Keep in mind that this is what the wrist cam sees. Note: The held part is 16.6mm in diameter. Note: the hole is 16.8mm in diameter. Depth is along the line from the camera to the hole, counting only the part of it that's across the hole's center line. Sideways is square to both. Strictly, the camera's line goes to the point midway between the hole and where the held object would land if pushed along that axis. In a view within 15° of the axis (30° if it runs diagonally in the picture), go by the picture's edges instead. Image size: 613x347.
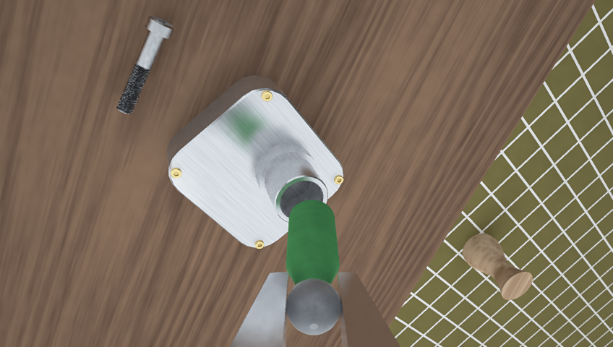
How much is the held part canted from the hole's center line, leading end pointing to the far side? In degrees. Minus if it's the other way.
10
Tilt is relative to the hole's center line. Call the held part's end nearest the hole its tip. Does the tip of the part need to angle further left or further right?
Further left
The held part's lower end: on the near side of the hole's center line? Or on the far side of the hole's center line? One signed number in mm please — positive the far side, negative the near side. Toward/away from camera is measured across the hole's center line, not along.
4
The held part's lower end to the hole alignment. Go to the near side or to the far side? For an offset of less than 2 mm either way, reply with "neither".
Near side
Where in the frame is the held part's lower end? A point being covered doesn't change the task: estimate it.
(311, 218)
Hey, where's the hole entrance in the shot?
(302, 200)
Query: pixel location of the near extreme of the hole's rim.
(292, 184)
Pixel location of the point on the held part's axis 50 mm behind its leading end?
(313, 322)
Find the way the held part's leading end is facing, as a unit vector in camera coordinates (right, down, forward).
[0.00, -0.45, 0.89]
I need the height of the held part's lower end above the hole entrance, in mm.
7 mm
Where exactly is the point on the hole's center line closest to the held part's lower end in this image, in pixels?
(307, 210)
